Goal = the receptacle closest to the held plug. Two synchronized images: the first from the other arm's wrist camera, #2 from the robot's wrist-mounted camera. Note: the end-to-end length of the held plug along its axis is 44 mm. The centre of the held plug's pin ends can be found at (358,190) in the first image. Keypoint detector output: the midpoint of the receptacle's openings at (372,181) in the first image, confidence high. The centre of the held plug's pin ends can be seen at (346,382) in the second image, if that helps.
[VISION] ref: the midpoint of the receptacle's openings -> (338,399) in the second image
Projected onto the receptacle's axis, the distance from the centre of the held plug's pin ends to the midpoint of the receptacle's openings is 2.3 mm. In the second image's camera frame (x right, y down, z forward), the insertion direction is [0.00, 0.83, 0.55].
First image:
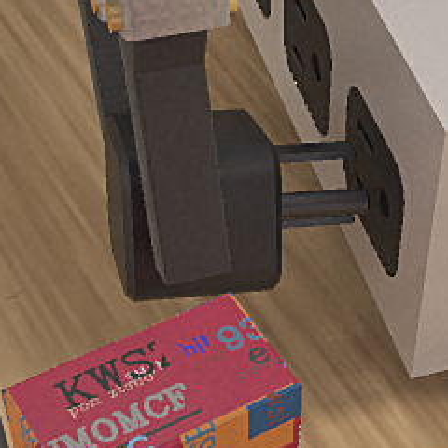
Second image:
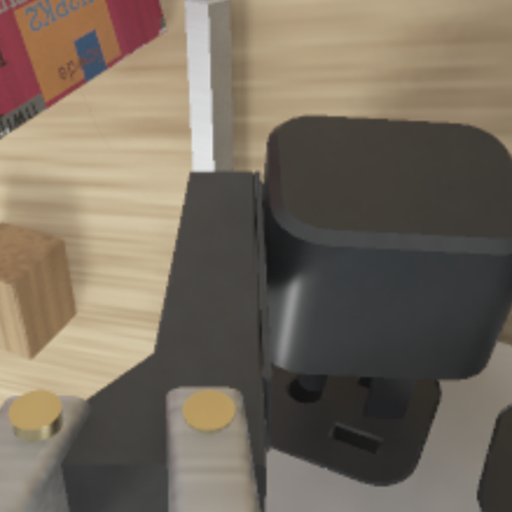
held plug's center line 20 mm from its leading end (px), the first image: (251,197)
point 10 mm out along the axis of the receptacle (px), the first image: (320,192)
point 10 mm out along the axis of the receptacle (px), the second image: (343,356)
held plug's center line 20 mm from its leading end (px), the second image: (367,299)
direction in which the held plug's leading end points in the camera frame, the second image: [-0.07, 0.77, 0.64]
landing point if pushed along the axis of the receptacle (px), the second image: (345,392)
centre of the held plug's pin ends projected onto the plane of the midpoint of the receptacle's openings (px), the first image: (370,188)
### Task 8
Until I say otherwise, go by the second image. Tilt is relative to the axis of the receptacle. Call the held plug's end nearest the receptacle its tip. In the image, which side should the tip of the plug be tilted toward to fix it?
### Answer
Right
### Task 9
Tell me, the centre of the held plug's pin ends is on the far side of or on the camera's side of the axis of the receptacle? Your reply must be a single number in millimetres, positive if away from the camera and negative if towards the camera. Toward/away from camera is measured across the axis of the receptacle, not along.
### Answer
1.9
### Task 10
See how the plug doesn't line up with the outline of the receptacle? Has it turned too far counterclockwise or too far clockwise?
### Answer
counterclockwise
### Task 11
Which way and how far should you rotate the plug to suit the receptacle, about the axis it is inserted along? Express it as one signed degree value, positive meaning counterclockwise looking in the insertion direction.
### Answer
-26°
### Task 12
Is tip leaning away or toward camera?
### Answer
away
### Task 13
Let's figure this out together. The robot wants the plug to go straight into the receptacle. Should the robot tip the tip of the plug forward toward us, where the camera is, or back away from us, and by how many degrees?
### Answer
Forward toward us, 6 degrees.
